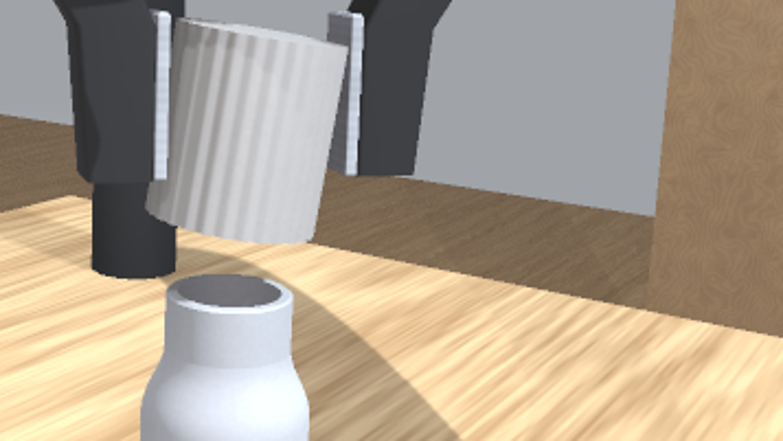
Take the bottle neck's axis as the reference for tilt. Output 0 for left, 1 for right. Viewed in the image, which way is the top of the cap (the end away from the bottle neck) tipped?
1
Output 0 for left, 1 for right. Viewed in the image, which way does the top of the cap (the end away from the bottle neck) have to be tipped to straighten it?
0
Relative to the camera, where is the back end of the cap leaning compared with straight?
Away from the camera
